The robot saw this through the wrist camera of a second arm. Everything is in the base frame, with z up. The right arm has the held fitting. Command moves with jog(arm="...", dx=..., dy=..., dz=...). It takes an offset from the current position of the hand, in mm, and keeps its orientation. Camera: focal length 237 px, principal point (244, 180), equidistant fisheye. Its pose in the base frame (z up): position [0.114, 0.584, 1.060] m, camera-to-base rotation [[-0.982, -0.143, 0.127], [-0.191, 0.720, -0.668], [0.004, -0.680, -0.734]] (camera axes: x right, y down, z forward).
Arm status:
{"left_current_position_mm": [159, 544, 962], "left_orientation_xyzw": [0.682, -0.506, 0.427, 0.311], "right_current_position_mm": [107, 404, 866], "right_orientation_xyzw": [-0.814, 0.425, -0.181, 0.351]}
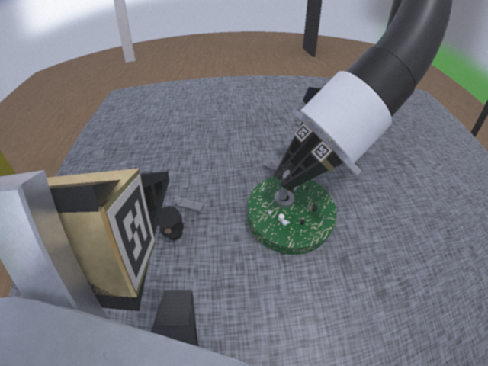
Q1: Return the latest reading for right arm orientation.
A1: [-0.814, 0.425, -0.181, 0.351]
